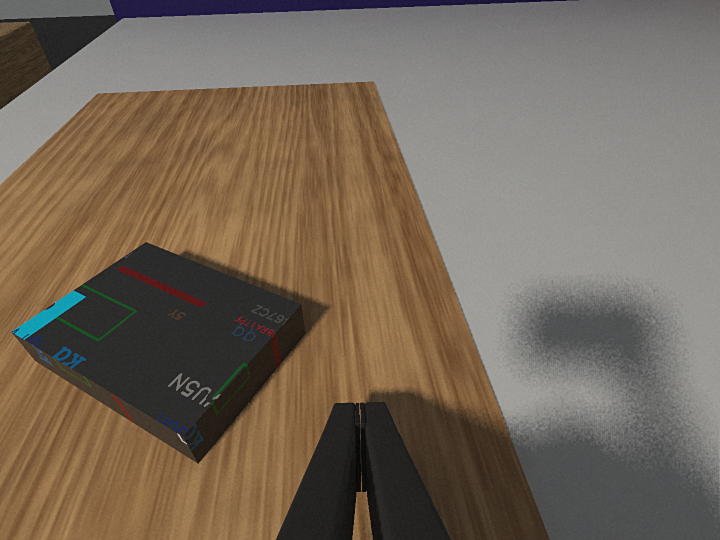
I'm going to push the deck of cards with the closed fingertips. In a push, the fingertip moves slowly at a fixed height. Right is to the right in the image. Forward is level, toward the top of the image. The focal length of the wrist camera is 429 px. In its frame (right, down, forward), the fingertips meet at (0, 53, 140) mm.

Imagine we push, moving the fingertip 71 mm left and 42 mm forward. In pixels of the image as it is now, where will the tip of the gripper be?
(182, 336)

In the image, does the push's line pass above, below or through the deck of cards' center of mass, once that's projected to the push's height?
Through it

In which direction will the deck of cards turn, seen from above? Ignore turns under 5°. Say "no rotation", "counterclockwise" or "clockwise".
no rotation

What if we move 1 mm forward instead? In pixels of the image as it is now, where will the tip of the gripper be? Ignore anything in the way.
(360, 430)

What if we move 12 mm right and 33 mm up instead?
(401, 372)

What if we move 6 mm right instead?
(378, 433)

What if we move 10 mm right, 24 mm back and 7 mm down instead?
(393, 523)
